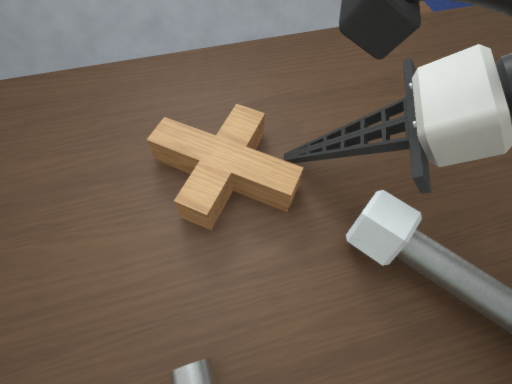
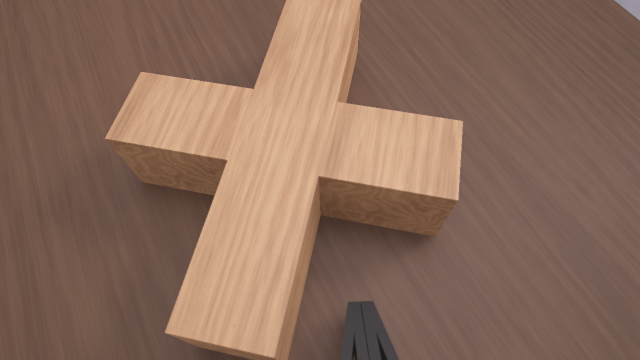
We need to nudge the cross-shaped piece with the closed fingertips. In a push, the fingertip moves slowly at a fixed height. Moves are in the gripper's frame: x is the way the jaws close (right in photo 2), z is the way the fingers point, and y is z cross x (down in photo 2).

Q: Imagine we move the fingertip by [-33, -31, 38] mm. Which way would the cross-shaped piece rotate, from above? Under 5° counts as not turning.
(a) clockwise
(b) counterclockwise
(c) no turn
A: a
